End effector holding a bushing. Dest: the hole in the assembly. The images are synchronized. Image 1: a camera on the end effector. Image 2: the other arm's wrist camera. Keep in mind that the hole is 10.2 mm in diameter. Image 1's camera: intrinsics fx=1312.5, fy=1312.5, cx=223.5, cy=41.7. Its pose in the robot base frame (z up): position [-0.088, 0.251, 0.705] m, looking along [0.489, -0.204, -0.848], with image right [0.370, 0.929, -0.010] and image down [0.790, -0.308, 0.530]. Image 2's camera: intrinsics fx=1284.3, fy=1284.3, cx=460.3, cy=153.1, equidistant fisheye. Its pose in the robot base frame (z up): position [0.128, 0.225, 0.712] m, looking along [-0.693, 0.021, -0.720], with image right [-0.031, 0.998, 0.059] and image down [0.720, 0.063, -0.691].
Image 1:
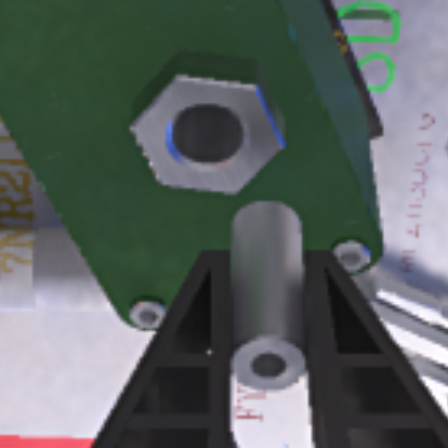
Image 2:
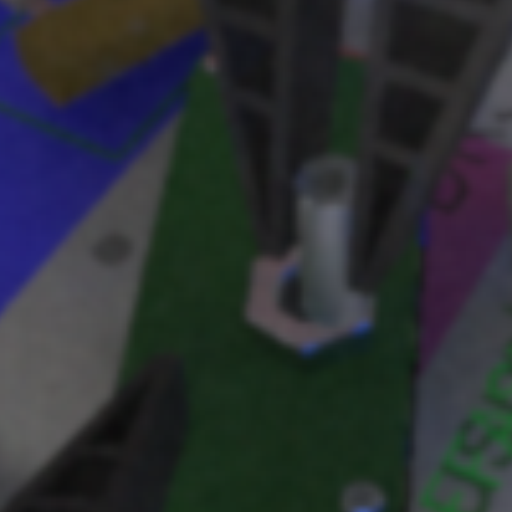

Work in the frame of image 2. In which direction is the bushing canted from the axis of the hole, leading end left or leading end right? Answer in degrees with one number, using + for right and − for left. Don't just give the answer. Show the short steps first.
Leading end at (335, 302)
20 mm back along its center line: (332, 207)
If it were straight, that would be at (333, 208)
The difference has a component of 0.6 px left
At about 7.78 px/mm, that's 0.6 / 7.78 = 0.1 mm
Its back end leans asin(0.1 / 20) = 0° that way
=> 0

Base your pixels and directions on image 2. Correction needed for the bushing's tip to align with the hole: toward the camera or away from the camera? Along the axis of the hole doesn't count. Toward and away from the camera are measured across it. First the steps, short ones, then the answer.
Image 2: leading end at (335, 302), hole at (311, 291)
Image 1: leading end at (266, 228), hole at (207, 138)
Let g be the gap along the axis, d the offset away from image 2's camera, and s the offset to the right in image 2
s ≈ 3.5 mm
In image 2 it looks -1.7 mm out along the axis: 0.61 g + 0.79 d - 0.01 s = -1.7
In image 1 it looks 11.7 mm out along the axis: 0.59 g - 0.69 d - 0.42 s = 11.7
Solving: g = 10.4 mm, d = -10.2 mm
=> Away

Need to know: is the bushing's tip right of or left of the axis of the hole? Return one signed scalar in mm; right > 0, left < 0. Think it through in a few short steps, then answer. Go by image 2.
Leading end at (335, 302), hole at (311, 291)
Gap along the axis ≈ 10.5 mm
Pushed straight in, it lands at (336, 345)
Its miss has a component of 23.6 px right
Scale that way ≈ 6.71 px/mm
Offset = 23.6 / 6.71 = 3.5 mm
=> 3.5
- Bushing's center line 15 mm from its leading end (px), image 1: (267, 306)
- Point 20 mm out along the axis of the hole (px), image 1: (204, 233)
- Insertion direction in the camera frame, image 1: [0.01, -0.53, 0.85]
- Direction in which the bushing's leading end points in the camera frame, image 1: [0.01, -0.53, 0.85]
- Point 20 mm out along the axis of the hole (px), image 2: (306, 203)
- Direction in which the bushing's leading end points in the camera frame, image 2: [-0.06, 0.69, 0.72]
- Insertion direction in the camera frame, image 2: [-0.06, 0.69, 0.72]
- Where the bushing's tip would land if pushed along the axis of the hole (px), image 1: (264, 179)
